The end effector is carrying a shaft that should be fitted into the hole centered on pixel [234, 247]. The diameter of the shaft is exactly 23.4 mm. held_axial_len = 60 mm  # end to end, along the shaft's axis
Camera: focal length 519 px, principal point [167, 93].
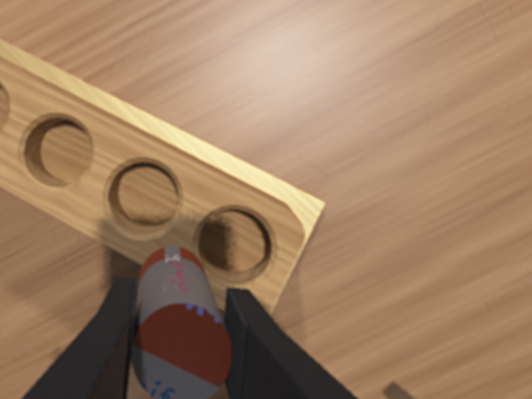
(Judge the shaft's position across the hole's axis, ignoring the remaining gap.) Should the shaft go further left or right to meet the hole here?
right

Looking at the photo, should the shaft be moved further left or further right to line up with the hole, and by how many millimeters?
Further right, 21.4 mm

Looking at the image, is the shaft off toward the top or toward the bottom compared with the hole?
It's off toward the bottom of the image.

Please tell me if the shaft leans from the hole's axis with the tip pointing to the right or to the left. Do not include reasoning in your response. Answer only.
left
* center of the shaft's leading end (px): [172, 280]
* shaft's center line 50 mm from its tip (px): [179, 338]
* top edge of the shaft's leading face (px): [172, 246]
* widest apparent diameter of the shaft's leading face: 69 px
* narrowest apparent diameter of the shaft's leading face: 67 px
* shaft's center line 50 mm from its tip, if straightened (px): [148, 334]
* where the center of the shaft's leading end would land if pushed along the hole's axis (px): [175, 274]
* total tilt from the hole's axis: 8.9°
